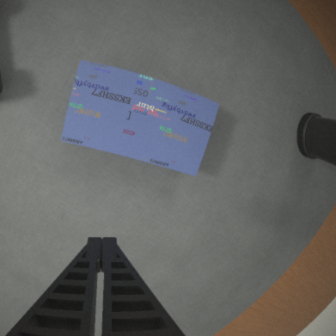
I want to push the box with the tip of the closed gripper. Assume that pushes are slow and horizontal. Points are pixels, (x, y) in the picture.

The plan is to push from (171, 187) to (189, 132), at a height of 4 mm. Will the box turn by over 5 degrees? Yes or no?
Yes
